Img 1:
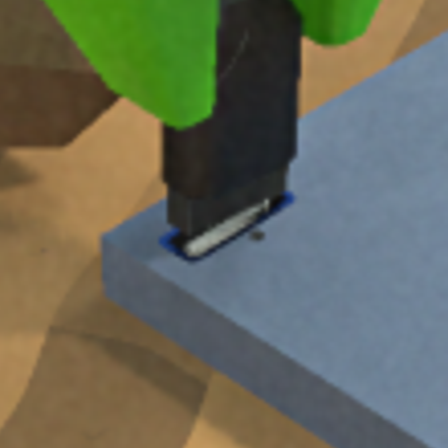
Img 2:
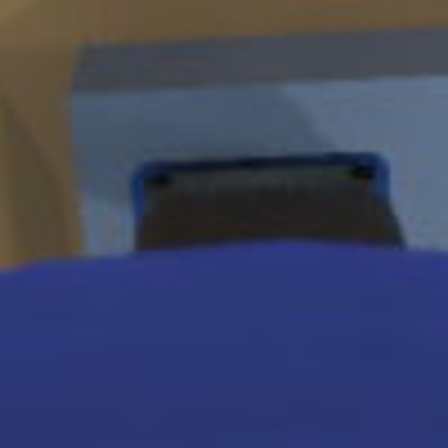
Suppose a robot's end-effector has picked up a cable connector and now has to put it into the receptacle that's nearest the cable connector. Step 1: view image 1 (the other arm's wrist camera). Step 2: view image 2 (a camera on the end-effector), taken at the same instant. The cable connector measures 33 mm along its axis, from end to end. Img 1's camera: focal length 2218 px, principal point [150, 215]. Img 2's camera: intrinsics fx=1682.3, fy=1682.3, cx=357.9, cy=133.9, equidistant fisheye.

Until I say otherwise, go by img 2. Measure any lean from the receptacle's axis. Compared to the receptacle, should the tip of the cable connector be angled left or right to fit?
Right.

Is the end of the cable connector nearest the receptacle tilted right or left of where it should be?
left

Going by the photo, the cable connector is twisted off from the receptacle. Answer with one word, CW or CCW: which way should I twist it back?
CCW

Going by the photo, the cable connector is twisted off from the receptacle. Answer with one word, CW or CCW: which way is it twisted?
CW

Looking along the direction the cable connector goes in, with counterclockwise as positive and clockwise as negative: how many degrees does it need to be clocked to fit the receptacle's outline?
3°
